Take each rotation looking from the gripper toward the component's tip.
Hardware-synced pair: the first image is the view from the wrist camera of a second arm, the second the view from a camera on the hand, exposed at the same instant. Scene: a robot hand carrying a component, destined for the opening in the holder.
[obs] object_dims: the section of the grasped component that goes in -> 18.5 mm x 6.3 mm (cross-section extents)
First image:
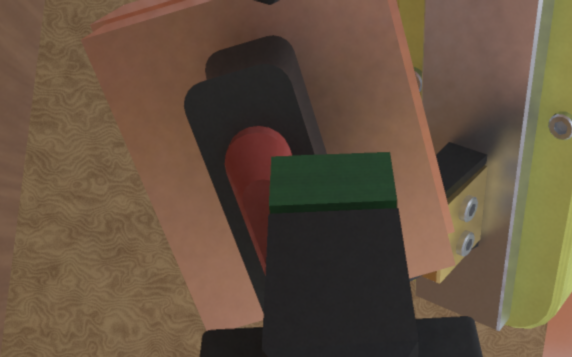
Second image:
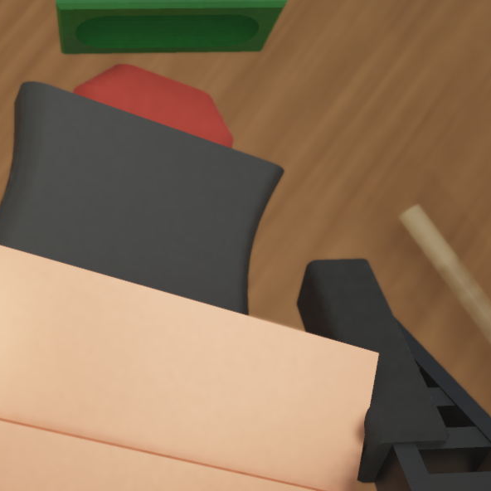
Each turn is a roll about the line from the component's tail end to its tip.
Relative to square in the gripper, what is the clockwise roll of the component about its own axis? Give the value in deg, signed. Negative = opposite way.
14.0

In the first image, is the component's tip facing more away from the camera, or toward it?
Toward

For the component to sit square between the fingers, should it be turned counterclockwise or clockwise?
Counterclockwise
